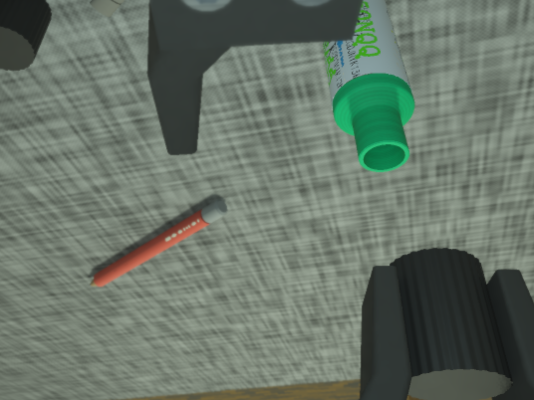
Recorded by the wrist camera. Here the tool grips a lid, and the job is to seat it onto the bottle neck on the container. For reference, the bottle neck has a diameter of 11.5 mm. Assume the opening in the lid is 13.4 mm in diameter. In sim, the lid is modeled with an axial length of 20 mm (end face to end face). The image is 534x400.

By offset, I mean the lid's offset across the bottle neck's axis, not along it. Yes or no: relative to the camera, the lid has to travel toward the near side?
No
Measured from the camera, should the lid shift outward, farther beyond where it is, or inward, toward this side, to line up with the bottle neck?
Outward
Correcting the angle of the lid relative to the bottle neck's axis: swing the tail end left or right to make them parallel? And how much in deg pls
Right, 2.8°
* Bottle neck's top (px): [384, 157]
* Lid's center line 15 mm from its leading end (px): [449, 354]
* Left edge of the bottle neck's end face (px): [359, 162]
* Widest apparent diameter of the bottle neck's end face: 51 px
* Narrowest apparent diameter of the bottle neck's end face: 30 px
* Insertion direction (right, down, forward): [-0.01, -0.73, 0.68]
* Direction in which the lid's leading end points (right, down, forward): [0.05, -0.73, 0.68]
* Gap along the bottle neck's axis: 29 mm
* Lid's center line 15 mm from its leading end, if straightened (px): [454, 355]
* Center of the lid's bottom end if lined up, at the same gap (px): [410, 278]
